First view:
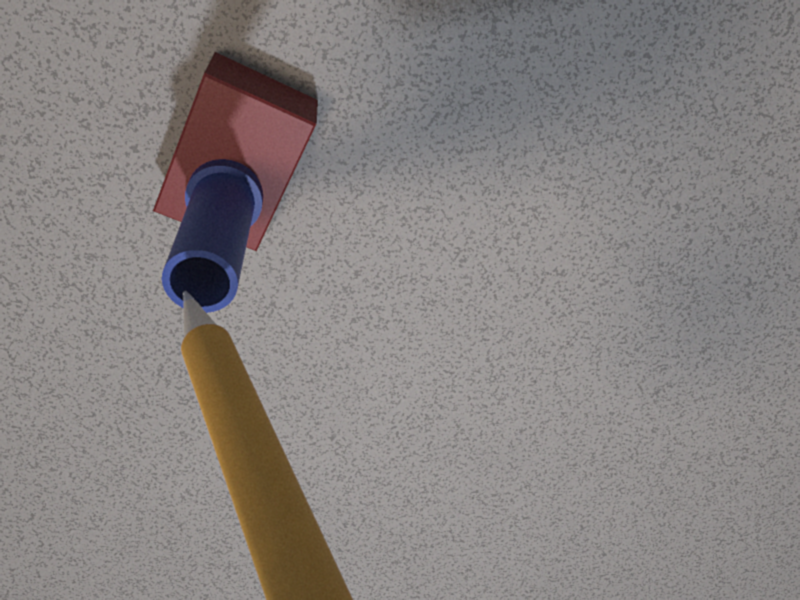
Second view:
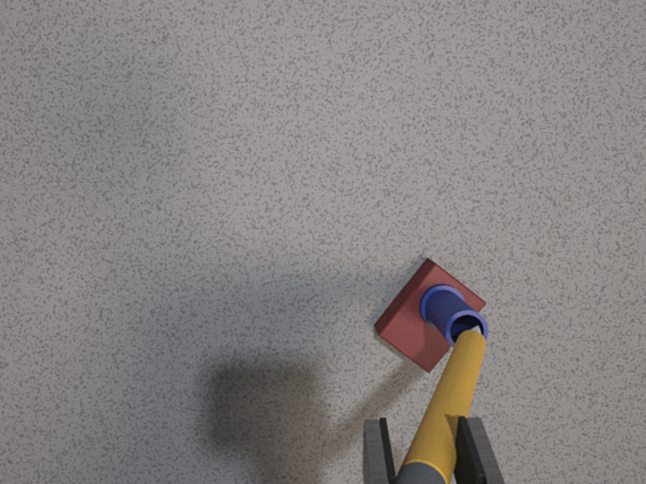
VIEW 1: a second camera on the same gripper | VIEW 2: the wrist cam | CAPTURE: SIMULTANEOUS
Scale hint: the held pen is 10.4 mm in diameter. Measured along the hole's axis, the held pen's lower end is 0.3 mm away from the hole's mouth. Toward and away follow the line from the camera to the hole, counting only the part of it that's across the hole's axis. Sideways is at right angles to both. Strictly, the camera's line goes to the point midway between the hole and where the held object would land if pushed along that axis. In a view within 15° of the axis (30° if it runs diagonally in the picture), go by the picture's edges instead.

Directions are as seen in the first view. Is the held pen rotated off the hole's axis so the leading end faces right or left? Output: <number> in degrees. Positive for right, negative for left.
-17
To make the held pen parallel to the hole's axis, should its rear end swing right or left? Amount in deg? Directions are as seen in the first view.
17 degrees left
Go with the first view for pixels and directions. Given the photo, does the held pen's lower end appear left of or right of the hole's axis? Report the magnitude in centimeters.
0.2 cm left
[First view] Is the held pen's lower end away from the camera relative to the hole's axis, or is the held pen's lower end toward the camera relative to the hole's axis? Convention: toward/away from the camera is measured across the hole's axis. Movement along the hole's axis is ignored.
away
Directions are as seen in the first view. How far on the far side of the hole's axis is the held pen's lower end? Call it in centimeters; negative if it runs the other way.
0.4
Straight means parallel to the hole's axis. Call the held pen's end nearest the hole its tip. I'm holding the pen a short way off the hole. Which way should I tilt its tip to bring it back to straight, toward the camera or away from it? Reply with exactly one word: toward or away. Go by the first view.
toward
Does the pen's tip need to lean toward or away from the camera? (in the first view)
It needs to lean toward the camera.
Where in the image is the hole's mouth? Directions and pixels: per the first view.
(200, 282)
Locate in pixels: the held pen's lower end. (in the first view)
(185, 293)
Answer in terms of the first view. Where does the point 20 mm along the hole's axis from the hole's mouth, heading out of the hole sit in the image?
(185, 333)
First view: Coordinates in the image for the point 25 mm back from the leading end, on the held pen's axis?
(206, 346)
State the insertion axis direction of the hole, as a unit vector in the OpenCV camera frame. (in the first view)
[-0.07, -0.55, 0.83]
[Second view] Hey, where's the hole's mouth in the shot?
(467, 331)
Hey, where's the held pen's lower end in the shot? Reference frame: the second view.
(477, 326)
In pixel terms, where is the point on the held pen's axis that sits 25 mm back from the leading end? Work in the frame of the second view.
(471, 344)
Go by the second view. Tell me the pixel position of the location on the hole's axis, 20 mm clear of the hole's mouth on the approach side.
(481, 345)
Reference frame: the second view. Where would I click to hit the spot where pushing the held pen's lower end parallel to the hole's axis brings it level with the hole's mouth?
(477, 326)
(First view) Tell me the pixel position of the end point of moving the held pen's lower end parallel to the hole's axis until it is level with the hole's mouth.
(185, 292)
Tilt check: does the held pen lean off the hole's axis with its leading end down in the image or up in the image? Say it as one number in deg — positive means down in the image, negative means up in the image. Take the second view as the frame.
0
